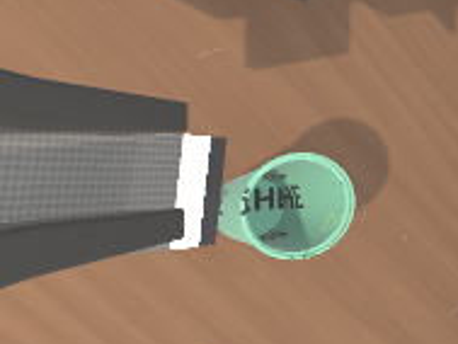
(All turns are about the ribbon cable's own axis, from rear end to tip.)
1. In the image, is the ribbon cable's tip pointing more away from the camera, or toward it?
away

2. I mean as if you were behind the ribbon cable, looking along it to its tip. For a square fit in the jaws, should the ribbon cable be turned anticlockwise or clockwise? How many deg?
anticlockwise, 3.3°
